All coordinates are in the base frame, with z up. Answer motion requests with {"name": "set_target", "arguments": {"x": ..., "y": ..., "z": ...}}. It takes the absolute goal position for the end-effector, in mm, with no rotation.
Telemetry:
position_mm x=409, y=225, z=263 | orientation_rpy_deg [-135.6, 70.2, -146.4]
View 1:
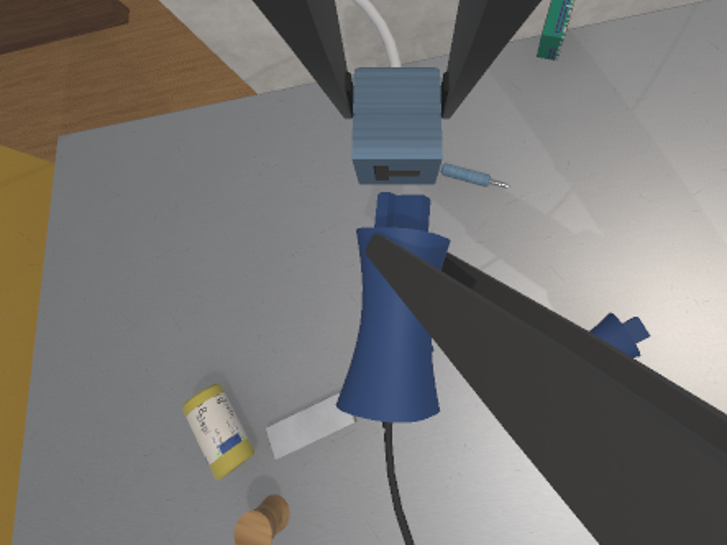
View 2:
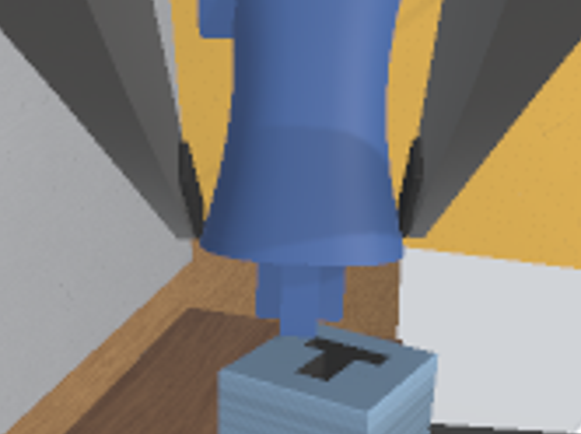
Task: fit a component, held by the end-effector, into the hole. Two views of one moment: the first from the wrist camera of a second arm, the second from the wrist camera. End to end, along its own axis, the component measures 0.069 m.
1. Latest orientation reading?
[-135.6, 70.2, -146.4]
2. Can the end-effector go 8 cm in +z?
{"name": "set_target", "arguments": {"x": 409, "y": 225, "z": 343}}
